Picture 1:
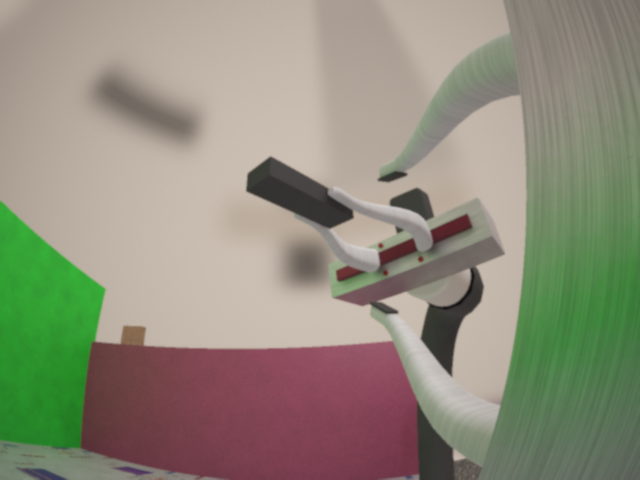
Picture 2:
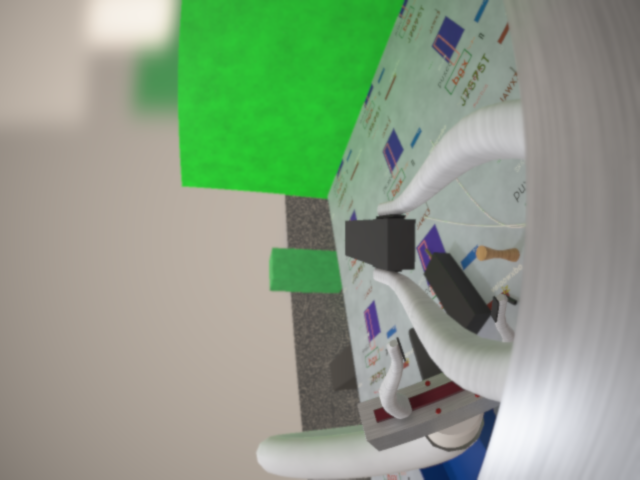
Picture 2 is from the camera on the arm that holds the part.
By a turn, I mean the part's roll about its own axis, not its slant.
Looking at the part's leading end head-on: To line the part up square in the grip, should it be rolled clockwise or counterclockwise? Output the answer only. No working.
Counterclockwise
